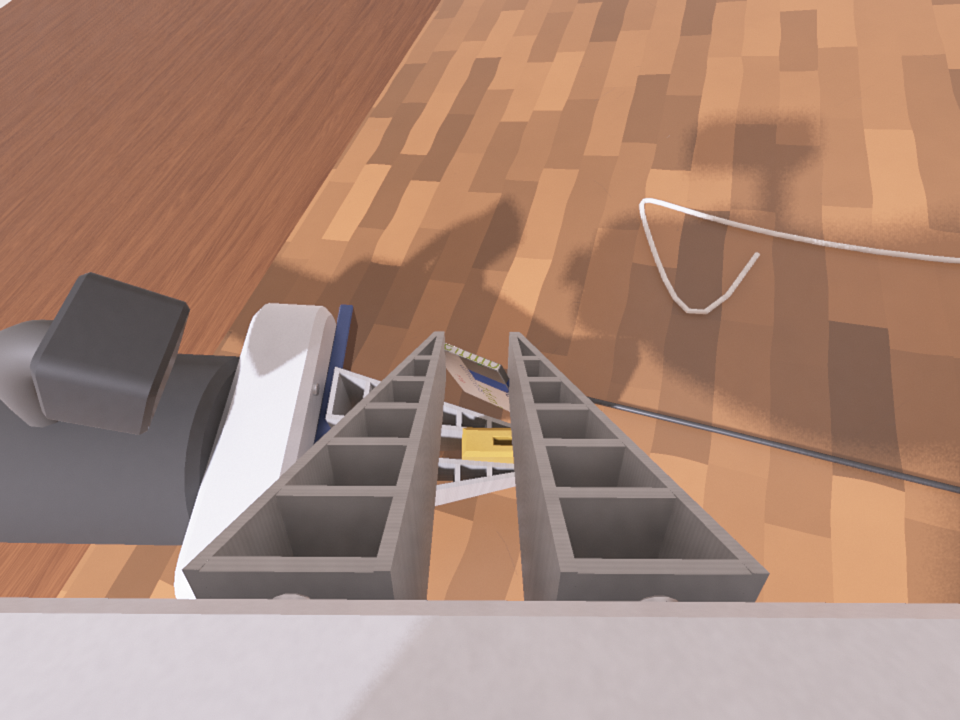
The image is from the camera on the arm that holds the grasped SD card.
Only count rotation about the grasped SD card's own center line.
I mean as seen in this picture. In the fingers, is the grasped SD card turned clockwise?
Yes
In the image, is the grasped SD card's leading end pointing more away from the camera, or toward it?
Away
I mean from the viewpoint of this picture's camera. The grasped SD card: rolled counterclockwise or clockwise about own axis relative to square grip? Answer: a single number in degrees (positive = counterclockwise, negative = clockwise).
-32
